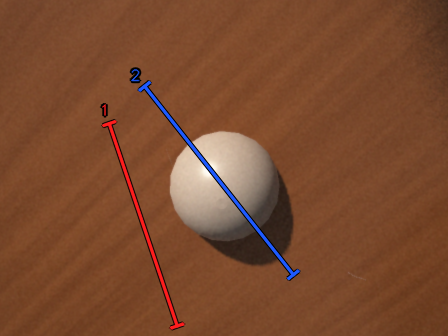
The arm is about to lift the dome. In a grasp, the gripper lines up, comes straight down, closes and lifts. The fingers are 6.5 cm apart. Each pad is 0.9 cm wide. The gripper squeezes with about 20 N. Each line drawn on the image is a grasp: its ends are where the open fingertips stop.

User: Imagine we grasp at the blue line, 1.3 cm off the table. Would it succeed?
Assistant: No
